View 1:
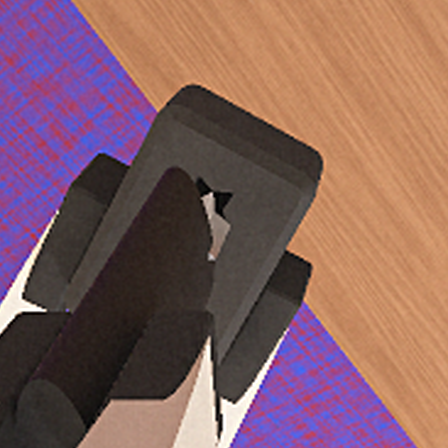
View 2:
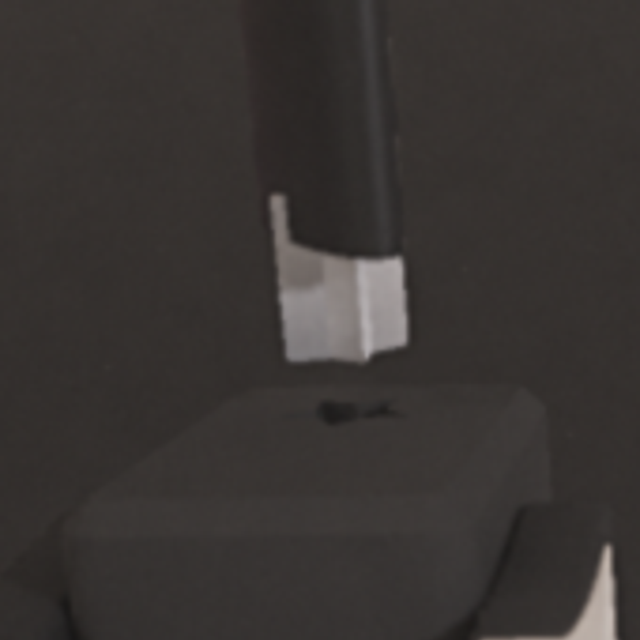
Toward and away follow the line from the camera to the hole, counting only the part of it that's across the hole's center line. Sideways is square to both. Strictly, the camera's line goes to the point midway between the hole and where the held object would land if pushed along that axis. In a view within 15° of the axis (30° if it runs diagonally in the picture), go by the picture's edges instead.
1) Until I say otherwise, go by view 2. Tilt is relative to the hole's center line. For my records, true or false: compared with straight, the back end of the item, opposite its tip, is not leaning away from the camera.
True
